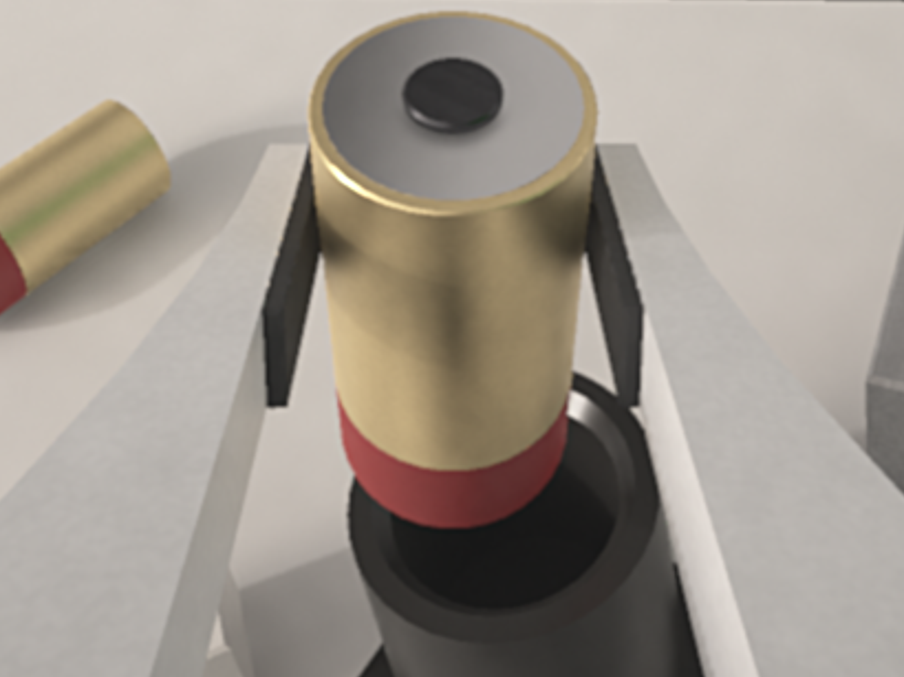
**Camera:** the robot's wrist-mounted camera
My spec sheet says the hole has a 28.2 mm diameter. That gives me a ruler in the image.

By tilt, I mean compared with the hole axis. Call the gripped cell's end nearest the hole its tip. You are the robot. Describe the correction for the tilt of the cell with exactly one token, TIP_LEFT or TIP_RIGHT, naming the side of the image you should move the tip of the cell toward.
TIP_RIGHT
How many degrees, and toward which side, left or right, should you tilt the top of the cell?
8 degrees, left
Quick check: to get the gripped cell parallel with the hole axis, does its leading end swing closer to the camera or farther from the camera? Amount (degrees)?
closer, 11°
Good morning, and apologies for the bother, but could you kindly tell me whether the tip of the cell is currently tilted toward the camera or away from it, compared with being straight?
Away
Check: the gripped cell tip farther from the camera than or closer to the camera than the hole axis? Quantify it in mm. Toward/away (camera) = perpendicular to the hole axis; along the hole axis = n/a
closer, 0.5 mm
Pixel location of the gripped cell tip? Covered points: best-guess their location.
(453, 417)
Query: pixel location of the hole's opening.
(501, 485)
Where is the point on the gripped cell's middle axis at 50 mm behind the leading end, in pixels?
(452, 99)
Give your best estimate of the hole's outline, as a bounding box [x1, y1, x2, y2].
[387, 391, 617, 597]
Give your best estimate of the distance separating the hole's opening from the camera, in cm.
15.5 cm
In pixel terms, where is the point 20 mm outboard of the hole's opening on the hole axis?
(473, 368)
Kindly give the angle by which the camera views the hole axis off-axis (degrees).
38°
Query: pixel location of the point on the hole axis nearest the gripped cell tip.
(482, 405)
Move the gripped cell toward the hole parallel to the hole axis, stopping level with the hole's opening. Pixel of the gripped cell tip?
(474, 497)
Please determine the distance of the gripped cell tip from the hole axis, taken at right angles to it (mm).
3.6 mm
